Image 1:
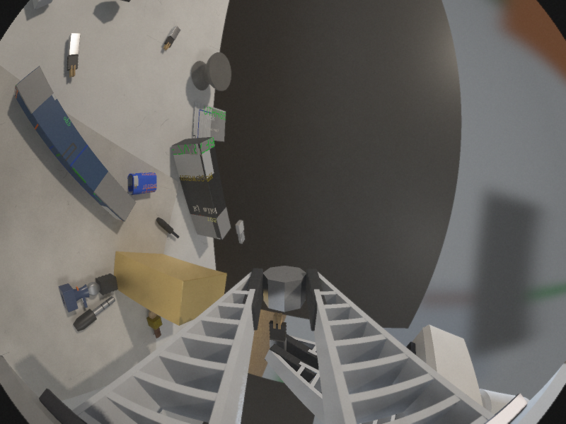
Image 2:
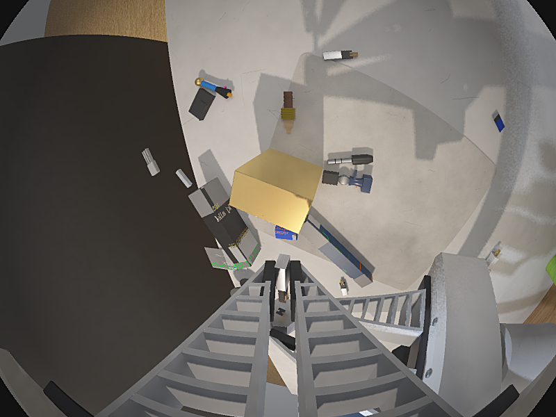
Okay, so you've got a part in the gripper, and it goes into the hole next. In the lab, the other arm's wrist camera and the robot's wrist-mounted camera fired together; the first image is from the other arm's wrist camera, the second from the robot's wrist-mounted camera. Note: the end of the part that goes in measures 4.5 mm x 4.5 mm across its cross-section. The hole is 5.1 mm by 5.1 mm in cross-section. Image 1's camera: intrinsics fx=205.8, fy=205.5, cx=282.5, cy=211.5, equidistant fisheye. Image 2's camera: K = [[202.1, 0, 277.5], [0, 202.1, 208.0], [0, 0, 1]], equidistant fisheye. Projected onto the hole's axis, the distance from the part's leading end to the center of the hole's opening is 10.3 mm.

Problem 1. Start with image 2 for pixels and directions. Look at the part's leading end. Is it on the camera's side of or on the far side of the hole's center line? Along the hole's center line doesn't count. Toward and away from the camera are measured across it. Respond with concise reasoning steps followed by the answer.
Image 2: tip at (283, 300), hole at (280, 311)
Image 1: tip at (277, 314), hole at (284, 299)
Let g be the gap along the axis, d the offset away from image 2's camera, and s the offset to the right in image 2
s ≈ 2.1 mm
In image 2 it looks 7.7 mm out along the axis: 0.45 g + 0.89 d - 0.01 s = 7.7
In image 1 it looks 8.9 mm out along the axis: 0.87 g - 0.25 d + 0.43 s = 8.9
Solving: g = 10.2 mm, d = 3.5 mm
Answer: Far side

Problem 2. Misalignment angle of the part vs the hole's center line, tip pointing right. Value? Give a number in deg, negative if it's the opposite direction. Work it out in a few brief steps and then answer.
Tip at (283, 300)
30 mm back along its center line: (282, 271)
If it were straight, that would be at (283, 271)
The difference has a component of 0.3 px left
At about 1.89 px/mm, that's 0.3 / 1.89 = 0.2 mm
Its back end leans asin(0.2 / 30) = 0° that way
Answer: 0
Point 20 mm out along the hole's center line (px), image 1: (284, 327)
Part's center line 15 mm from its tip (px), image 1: (278, 333)
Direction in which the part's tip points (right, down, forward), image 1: [0.00, -1.00, -0.10]
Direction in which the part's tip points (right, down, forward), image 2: [0.03, 0.83, 0.56]
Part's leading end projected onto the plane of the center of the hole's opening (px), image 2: (283, 307)
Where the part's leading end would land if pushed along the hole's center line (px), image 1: (277, 299)

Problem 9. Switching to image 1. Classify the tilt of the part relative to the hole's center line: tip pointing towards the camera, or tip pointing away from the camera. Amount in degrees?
0°

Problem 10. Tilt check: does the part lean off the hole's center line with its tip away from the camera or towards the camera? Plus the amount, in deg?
0°
